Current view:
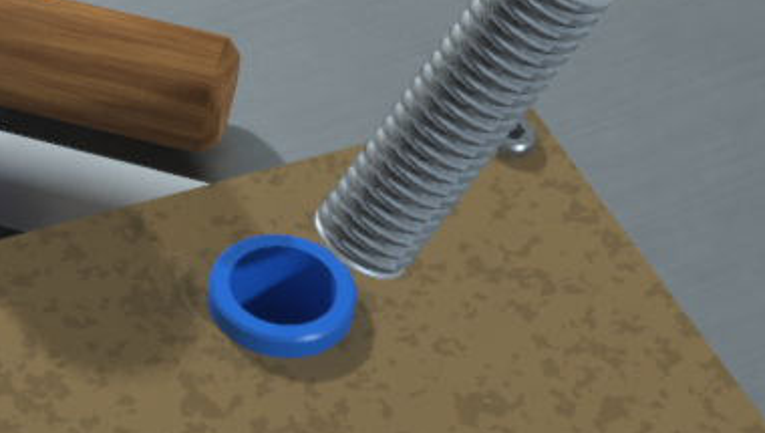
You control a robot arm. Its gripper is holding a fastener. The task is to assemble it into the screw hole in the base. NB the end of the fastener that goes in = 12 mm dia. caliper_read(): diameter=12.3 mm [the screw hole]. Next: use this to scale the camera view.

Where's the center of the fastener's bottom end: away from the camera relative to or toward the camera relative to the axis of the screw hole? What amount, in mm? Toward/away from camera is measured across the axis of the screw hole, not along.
3.9 mm toward

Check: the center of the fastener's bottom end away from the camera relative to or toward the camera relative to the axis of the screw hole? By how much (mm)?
3.9 mm toward

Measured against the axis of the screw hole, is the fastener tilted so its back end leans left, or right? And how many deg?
22.4 degrees right

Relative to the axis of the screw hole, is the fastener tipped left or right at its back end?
right

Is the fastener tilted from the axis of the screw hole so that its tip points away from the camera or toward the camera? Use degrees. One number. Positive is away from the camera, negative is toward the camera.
-11.4

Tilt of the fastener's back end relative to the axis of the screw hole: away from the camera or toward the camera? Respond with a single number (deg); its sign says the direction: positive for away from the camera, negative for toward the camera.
11.4

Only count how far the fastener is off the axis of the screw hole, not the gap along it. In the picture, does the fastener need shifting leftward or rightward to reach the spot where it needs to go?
It needs shifting leftward.

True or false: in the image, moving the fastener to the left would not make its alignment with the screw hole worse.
True

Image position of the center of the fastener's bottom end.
(358, 243)

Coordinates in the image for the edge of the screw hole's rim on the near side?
(275, 324)

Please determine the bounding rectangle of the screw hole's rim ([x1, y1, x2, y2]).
[229, 246, 337, 325]

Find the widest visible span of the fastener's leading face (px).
105

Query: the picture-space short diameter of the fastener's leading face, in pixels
53

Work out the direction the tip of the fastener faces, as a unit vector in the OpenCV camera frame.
[-0.46, 0.70, 0.54]

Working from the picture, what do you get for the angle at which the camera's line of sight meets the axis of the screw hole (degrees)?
43.9

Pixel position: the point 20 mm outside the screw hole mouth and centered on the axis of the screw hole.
(304, 159)

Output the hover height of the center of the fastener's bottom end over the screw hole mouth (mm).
12.6

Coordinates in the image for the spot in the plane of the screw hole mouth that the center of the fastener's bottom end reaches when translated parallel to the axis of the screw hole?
(343, 321)
